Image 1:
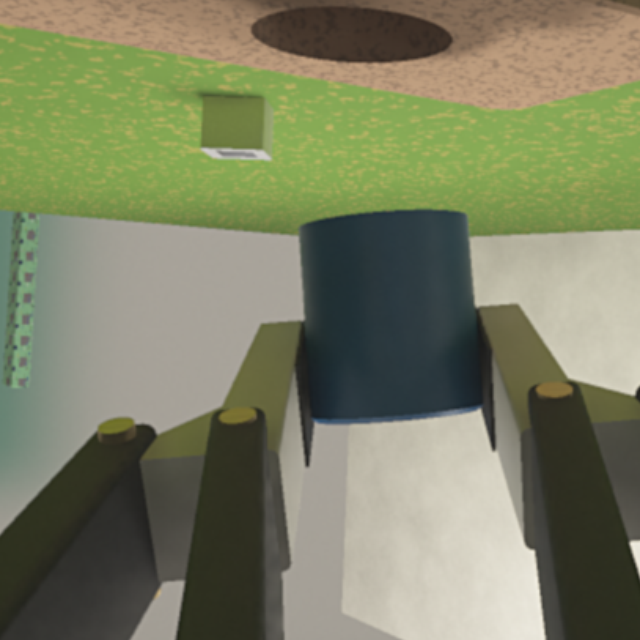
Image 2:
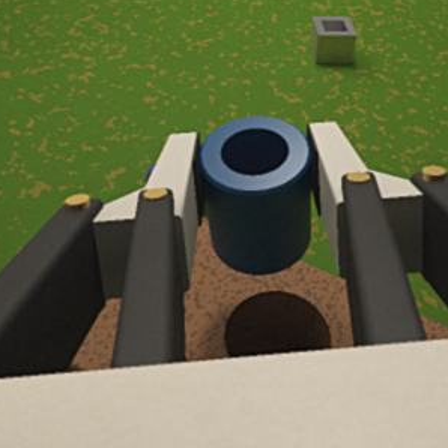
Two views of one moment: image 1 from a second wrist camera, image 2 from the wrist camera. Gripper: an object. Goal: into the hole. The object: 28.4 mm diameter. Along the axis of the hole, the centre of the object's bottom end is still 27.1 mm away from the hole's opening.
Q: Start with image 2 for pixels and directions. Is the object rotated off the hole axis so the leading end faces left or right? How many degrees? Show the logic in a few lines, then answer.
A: Leading end at (261, 232)
30 mm back along its center line: (255, 156)
If it were straight, that would be at (268, 151)
The difference has a component of 12.1 px left
At about 3.94 px/mm, that's 12.1 / 3.94 = 3.1 mm
Its rear end leans asin(3.1 / 30) = 6° that way, so its leading end points right
So: right, 6°
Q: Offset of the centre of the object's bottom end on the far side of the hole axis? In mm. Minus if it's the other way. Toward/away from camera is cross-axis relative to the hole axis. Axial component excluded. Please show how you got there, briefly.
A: Image 2: leading end at (261, 232), hole at (277, 335)
Image 1: leading end at (383, 223), hole at (352, 37)
Let g be the gap along the axis, d the offset away from image 2's camera, and s the offset to the right in image 2
s ≈ -7.9 mm
In image 2 it looks 26.1 mm out along the axis: 0.55 g + 0.83 d + 0.03 s = 26.1
In image 1 it looks 30.0 mm out along the axis: 0.96 g + 0.27 d - 0.03 s = 30.0
Solving: g = 27.1 mm, d = 13.7 mm
So: 13.7
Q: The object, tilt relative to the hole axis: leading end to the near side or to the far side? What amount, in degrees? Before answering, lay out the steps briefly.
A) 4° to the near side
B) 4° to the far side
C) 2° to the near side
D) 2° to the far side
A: Leading end at (261, 232)
30 mm back along its center line: (255, 156)
If it were straight, that would be at (268, 151)
The difference has a component of 5.1 px to the near side
At about 2.58 px/mm, that's 5.1 / 2.58 = 2.0 mm
Its rear end leans asin(2.0 / 30) = 4° that way, so its leading end points to the far side
So: B
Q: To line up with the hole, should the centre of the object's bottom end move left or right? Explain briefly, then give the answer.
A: Leading end at (261, 232), hole at (277, 335)
Gap along the axis ≈ 27.1 mm
Pushed straight in, it lands at (255, 293)
Its miss has a component of 26.5 px left
Scale that way ≈ 3.36 px/mm
Offset = 26.5 / 3.36 = 7.9 mm
So: right
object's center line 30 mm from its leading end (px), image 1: (396, 404)
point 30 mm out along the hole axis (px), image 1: (344, 232)
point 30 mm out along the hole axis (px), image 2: (286, 267)
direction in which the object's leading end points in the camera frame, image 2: [0.04, 0.80, 0.60]
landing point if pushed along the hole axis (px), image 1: (389, 63)
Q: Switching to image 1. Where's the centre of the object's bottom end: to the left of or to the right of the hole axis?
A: right
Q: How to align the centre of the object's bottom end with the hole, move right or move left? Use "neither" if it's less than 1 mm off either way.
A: left
